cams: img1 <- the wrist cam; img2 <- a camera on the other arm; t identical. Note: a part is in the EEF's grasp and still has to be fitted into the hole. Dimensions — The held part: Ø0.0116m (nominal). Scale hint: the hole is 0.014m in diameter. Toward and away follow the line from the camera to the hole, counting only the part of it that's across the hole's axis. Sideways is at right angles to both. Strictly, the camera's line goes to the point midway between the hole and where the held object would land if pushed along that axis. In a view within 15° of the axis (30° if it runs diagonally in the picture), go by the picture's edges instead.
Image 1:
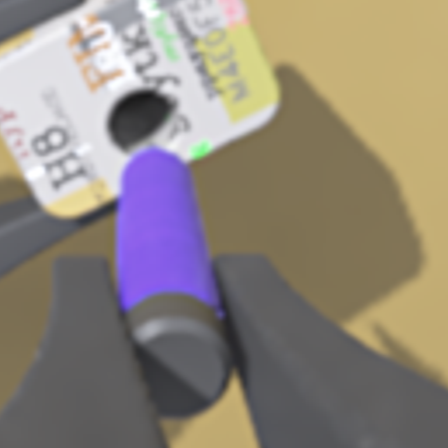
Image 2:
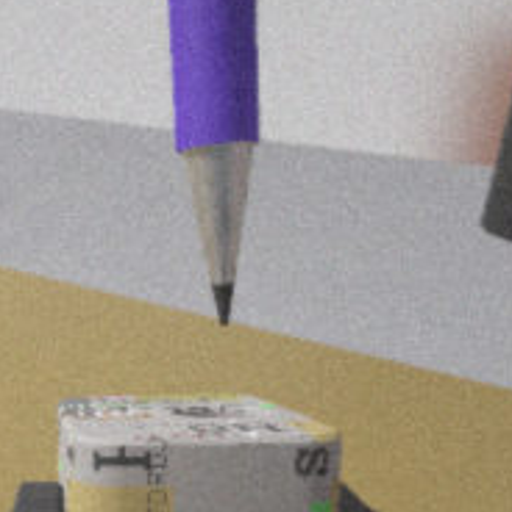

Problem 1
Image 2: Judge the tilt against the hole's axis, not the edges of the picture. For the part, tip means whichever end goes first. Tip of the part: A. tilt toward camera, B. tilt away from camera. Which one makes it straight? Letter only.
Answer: A
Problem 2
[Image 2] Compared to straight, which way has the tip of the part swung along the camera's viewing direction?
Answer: Away from the camera
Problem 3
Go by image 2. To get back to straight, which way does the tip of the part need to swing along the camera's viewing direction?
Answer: Toward the camera
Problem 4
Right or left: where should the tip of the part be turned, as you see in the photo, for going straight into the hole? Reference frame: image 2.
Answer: left
